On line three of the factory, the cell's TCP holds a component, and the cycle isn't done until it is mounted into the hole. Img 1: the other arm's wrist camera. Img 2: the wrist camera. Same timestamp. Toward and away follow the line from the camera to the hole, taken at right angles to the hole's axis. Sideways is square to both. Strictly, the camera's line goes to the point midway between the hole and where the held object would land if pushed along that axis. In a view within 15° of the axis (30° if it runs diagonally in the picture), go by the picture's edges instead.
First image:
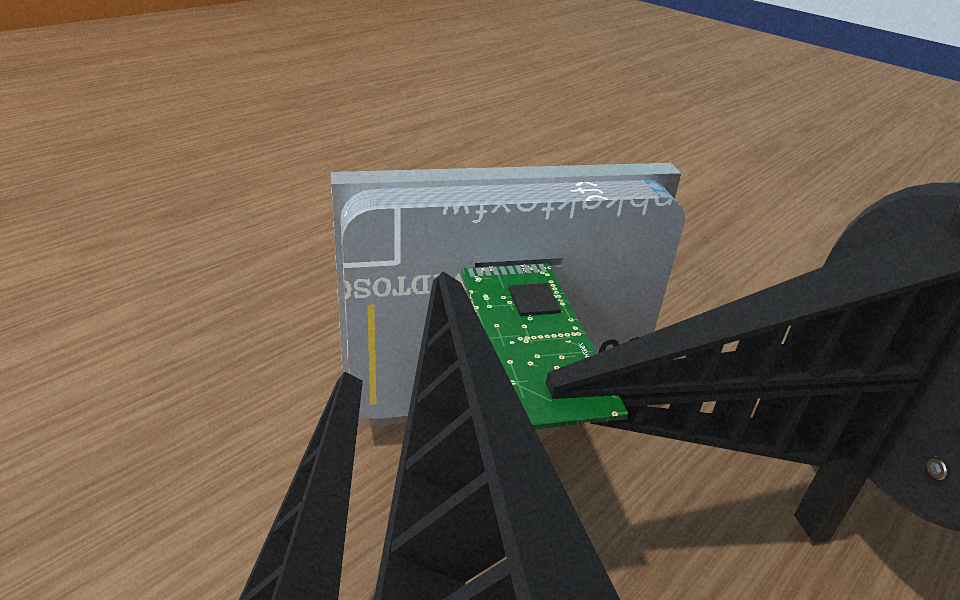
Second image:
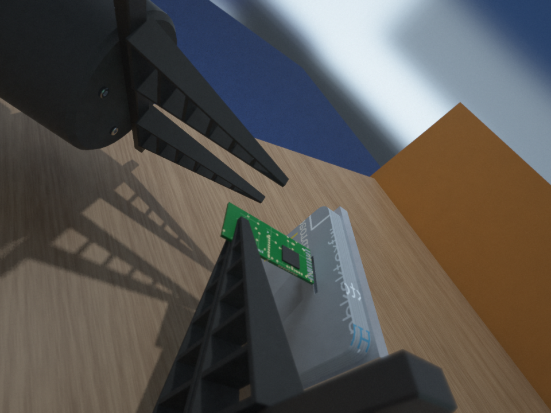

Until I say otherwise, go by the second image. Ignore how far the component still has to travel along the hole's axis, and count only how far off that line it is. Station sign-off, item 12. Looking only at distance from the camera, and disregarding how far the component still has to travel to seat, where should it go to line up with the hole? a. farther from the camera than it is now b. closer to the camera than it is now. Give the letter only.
b
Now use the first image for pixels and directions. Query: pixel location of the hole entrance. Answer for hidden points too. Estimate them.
[519, 264]
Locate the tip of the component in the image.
[504, 268]
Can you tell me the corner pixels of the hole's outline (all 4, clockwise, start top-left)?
[475, 263], [563, 257], [562, 266], [474, 271]
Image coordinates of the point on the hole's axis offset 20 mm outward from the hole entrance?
[542, 312]
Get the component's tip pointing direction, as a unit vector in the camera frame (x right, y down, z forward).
[-0.21, -0.58, 0.79]
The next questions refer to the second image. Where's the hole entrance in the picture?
[313, 274]
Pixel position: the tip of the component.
[311, 266]
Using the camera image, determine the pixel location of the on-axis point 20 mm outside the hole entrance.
[283, 257]
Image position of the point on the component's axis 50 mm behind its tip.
[230, 220]
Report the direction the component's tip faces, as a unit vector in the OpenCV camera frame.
[0.78, 0.49, 0.39]
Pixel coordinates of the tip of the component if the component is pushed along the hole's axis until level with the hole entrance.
[313, 267]
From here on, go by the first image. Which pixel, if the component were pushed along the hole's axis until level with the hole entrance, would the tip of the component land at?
[503, 265]
